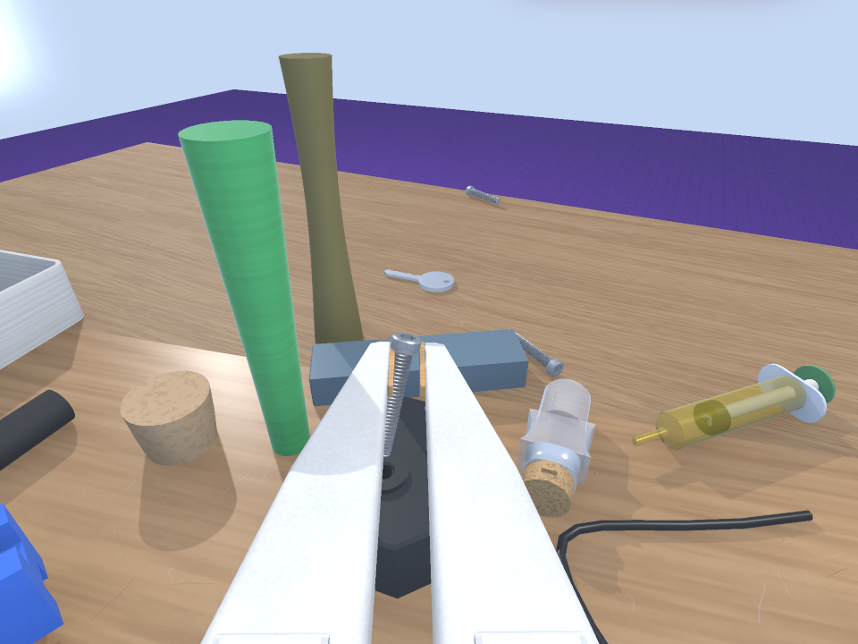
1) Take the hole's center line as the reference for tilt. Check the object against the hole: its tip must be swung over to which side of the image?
Right
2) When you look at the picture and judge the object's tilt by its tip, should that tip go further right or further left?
The tip should go further right.
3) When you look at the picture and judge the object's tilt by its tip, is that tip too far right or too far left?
The tip is too far left.
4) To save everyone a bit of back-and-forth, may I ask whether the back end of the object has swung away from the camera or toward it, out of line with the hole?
Away
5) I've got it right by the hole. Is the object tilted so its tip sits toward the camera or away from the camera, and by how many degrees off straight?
Tip toward the camera, 16°
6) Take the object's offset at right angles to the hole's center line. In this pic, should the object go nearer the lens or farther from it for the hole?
Farther
